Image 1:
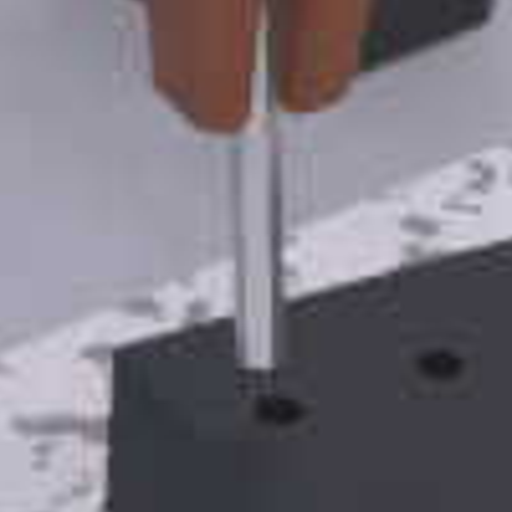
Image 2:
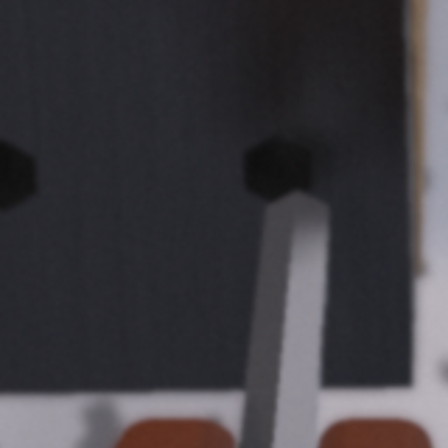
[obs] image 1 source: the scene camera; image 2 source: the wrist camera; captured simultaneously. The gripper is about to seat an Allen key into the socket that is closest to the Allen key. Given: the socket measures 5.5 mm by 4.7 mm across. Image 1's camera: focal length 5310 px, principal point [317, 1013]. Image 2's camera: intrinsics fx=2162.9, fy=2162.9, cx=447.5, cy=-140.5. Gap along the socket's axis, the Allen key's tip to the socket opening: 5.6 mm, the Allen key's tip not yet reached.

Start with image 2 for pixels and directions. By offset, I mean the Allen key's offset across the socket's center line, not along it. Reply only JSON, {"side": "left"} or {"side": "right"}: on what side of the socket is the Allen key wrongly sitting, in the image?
{"side": "right"}
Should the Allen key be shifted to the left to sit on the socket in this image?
Yes
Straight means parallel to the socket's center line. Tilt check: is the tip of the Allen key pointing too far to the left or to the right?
left
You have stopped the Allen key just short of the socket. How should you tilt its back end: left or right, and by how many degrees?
Left, 2.5°
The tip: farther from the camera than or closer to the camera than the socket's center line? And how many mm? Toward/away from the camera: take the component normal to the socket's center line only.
farther, 1 mm
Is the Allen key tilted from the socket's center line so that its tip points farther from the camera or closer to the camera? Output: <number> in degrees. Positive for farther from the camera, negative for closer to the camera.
-8.2
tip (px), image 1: [259, 361]
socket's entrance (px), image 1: [277, 410]
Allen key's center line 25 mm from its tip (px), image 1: [254, 125]
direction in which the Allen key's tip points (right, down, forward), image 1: [0.01, 0.83, 0.55]
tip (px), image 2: [298, 219]
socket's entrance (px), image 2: [277, 170]
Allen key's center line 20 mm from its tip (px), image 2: [281, 402]
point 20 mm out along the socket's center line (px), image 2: [252, 296]
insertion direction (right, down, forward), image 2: [0.00, -0.24, 0.97]
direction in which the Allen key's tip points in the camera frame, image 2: [-0.02, -0.38, 0.92]
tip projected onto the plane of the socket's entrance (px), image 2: [303, 187]
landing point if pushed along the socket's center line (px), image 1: [256, 408]
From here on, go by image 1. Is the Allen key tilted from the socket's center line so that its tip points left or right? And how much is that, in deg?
right, 5.4 degrees
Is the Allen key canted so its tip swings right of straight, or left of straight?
Right
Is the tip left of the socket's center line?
yes
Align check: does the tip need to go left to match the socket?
no
